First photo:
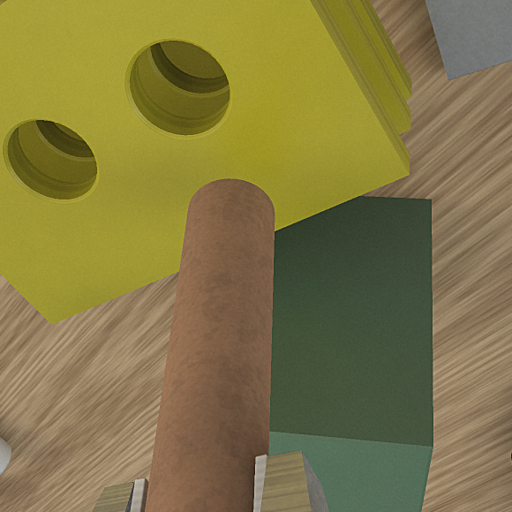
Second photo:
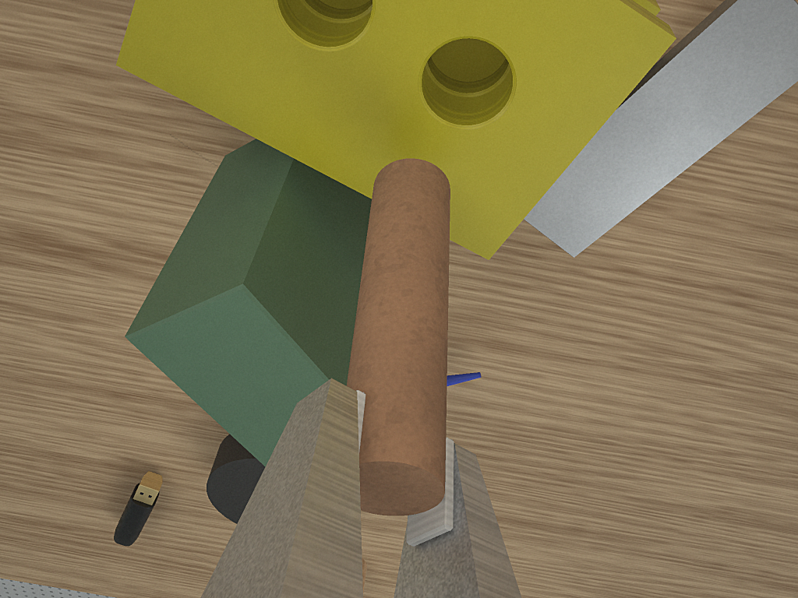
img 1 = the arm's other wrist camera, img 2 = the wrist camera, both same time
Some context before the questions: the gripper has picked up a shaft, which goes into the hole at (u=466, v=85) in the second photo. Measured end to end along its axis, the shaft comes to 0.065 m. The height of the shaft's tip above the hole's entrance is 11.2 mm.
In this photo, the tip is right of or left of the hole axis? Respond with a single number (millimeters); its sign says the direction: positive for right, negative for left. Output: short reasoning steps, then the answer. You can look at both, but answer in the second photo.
Tip at (411, 190), hole at (466, 85)
Gap along the axis ≈ 11.2 mm
Pushed straight in, it lands at (416, 161)
Its miss has a component of 42.6 px left
Scale that way ≈ 4.95 px/mm
Offset = 42.6 / 4.95 = 8.6 mm
Answer: -8.6
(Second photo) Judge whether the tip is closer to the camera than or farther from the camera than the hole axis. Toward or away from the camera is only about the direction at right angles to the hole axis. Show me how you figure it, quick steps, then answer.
The second photo: tip at (411, 190), hole at (466, 85)
The first photo: tip at (231, 214), hole at (178, 91)
Let g be the gap along the axis, d the offset away from the second photo's camera, and s the offset to the right in the second photo
s ≈ -8.6 mm
In the second photo it looks 20.2 mm out along the axis: 0.4 g + 0.91 d + 0.07 s = 20.2
In the first photo it looks 15.0 mm out along the axis: 0.52 g + 0.11 d - 0.85 s = 15.0
Solving: g = 11.0 mm, d = 18.0 mm
Answer: farther
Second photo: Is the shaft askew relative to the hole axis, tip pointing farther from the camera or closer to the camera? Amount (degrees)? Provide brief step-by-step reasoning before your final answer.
If it were straight, the shaft would be seen about 32° from end-on
It's seen about 38° from end-on
Its rear end leans 38 - 32 = 6° farther from the camera, so its tip points closer to the camera
Answer: closer, 6°
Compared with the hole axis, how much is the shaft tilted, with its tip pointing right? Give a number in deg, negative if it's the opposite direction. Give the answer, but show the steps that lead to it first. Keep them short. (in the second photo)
Tip at (411, 190)
50 mm back along its center line: (396, 396)
If it were straight, that would be at (385, 372)
The difference has a component of 12.6 px right
At about 6.73 px/mm, that's 12.6 / 6.73 = 1.9 mm
Its rear end leans asin(1.9 / 50) = 2° that way, so its tip points left
Answer: -2
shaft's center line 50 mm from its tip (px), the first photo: (211, 448)
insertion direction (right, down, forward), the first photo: [0.17, -0.71, 0.69]
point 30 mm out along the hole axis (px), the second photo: (463, 163)
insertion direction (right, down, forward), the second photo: [0.09, -0.65, 0.76]
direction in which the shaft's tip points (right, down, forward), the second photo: [0.06, -0.73, 0.68]
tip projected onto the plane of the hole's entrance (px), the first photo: (241, 178)
